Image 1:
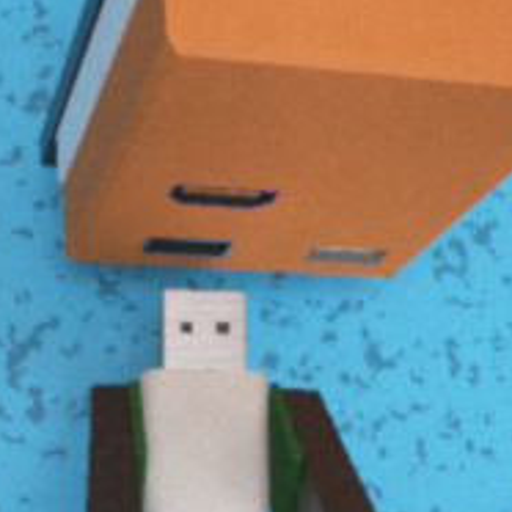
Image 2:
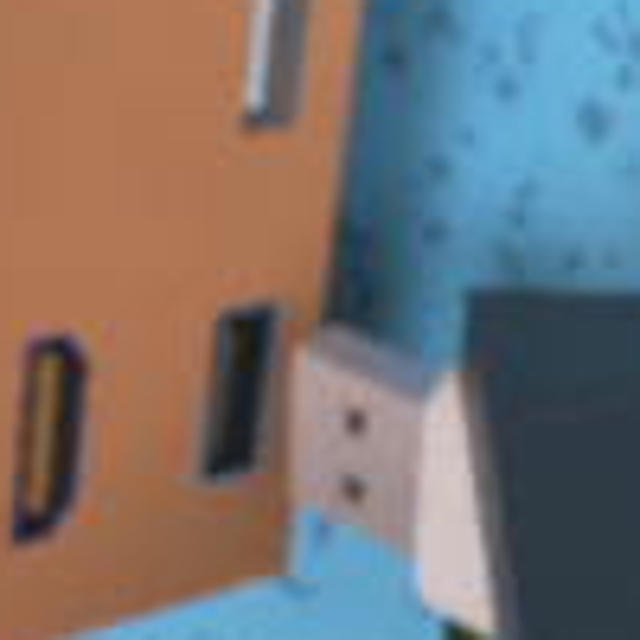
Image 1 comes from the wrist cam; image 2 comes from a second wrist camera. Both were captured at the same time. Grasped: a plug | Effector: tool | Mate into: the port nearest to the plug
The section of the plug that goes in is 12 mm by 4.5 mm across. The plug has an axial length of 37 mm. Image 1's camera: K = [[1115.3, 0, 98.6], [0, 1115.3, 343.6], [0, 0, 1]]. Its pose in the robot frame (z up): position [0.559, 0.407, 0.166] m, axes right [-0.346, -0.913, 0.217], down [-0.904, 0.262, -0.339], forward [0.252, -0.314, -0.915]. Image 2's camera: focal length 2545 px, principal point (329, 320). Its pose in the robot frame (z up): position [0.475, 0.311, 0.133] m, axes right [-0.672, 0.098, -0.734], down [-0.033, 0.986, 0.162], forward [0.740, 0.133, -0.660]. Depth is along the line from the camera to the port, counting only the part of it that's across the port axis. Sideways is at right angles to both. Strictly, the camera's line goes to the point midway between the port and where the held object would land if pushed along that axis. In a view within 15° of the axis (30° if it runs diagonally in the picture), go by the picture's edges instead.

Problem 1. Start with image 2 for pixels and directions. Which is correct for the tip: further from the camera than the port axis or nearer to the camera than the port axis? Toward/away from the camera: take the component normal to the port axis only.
nearer

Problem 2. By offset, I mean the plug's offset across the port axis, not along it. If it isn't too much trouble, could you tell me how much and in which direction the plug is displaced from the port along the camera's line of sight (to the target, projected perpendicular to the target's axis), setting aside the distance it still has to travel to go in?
1 mm toward the camera

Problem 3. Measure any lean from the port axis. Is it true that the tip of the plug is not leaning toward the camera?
No

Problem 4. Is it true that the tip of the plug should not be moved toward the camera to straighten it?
Yes

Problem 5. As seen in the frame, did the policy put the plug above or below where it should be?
Above

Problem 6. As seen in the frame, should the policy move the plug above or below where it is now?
Below

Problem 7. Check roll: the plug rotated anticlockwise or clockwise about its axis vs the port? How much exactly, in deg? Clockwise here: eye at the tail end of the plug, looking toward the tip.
10 degrees anticlockwise

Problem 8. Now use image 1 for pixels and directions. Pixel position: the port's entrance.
(187, 247)

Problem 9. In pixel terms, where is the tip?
(202, 293)

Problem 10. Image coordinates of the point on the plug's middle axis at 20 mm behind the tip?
(202, 428)

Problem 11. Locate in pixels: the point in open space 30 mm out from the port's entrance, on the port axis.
(202, 442)

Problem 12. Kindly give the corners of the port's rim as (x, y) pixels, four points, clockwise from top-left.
(152, 238), (231, 242), (221, 255), (143, 251)

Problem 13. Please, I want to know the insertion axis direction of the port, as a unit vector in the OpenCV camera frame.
[-0.04, -0.94, 0.34]

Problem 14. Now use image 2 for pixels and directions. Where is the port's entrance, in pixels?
(238, 393)

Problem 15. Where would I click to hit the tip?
(311, 411)

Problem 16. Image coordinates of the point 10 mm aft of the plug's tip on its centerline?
(426, 466)

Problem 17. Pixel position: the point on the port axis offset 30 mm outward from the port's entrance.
(551, 568)

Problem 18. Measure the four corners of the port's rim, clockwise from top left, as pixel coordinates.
(221, 317), (273, 306), (254, 466), (203, 479)

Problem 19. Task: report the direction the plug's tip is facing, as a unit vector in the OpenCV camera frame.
[-0.76, -0.34, 0.56]

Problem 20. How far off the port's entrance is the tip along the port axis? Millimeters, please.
8 mm

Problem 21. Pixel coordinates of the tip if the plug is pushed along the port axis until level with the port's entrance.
(238, 371)

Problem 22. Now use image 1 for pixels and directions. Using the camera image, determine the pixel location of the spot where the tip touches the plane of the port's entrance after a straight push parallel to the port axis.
(198, 247)

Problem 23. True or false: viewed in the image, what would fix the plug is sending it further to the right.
False
